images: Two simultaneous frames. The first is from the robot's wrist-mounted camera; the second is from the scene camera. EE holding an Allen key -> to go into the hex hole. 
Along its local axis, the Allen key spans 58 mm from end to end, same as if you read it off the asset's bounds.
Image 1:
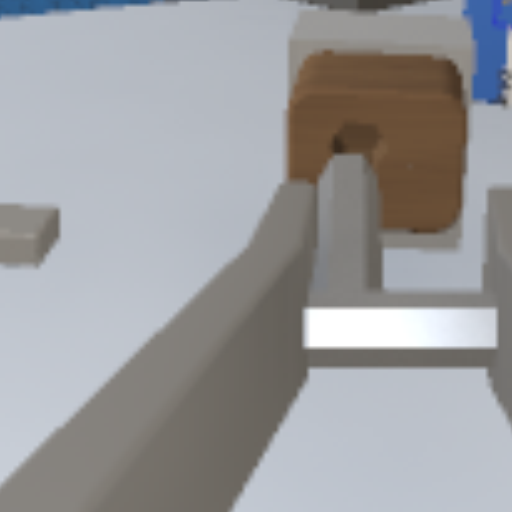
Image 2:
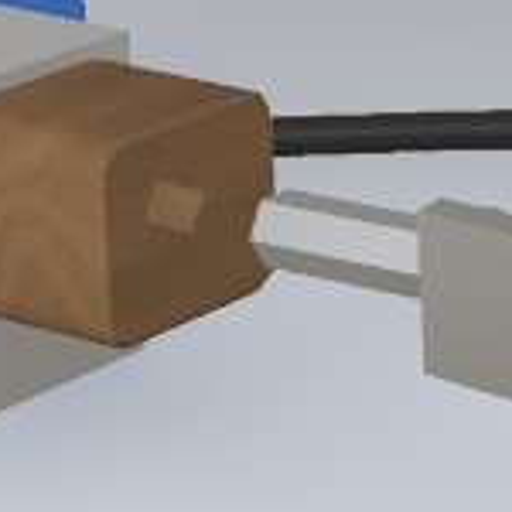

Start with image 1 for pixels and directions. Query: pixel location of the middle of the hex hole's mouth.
(358, 147)

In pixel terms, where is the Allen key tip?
(348, 177)

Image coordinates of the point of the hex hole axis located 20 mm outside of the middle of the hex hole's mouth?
(353, 187)

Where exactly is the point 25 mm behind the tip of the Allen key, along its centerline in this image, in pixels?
(347, 238)

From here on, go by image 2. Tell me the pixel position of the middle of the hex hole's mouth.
(175, 203)

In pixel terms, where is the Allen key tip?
(271, 226)

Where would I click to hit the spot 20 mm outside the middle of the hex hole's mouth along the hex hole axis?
(301, 232)

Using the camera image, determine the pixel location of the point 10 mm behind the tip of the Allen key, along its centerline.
(338, 240)

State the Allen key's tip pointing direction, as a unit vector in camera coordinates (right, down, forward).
[-0.90, -0.15, 0.41]

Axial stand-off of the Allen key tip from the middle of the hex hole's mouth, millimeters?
16 mm

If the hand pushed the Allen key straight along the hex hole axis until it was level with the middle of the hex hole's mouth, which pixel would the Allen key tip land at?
(169, 203)

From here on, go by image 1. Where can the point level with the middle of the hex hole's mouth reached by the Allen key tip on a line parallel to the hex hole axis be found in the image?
(353, 145)

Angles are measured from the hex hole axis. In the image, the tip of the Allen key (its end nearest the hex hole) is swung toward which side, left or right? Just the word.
left

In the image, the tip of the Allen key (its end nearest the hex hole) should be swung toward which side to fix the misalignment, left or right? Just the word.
right

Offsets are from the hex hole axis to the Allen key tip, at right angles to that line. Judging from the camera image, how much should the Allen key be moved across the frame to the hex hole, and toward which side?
1 mm toward the right
